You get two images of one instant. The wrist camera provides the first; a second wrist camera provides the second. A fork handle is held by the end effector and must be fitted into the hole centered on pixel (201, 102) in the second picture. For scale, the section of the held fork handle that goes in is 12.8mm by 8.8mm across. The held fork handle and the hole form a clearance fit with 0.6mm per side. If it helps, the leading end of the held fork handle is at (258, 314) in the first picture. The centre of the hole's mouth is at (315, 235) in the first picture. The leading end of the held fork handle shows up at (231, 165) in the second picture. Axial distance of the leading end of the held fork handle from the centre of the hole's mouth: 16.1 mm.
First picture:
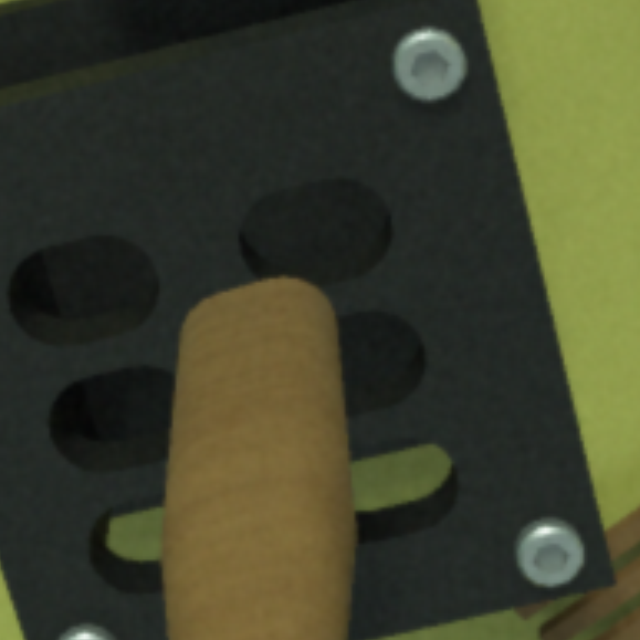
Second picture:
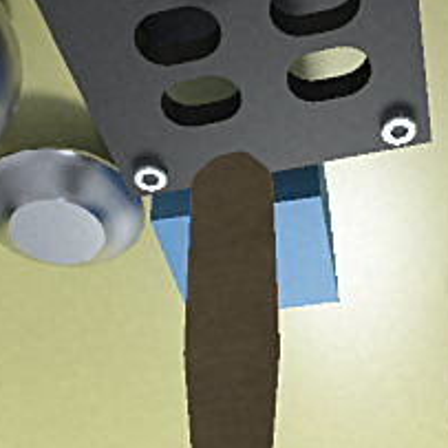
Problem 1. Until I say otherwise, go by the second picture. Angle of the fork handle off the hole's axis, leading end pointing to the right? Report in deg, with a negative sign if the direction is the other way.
0
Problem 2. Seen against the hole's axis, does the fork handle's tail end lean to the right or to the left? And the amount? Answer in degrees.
0 deg
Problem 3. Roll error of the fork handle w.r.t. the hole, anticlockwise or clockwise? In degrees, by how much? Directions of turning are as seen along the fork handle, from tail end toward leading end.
3 deg anticlockwise
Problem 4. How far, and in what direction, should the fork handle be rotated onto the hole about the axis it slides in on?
3 degrees clockwise
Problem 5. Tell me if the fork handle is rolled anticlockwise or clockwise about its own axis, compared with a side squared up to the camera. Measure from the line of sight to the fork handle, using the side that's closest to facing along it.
Anticlockwise
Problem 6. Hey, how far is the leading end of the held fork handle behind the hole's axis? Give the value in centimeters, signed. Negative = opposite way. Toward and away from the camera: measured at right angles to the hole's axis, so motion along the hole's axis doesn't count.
-0.07
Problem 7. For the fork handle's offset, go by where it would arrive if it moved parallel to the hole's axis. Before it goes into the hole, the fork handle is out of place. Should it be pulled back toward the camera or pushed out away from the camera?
Pushed out
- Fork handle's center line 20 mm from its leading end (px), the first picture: (258, 430)
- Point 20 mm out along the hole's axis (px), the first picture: (322, 329)
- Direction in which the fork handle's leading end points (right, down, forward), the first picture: [0.00, -0.26, 0.97]
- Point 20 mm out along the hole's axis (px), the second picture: (198, 185)
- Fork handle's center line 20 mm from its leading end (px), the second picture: (231, 263)
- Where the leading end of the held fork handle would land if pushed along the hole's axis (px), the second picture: (231, 99)
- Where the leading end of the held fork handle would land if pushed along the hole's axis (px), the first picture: (258, 240)
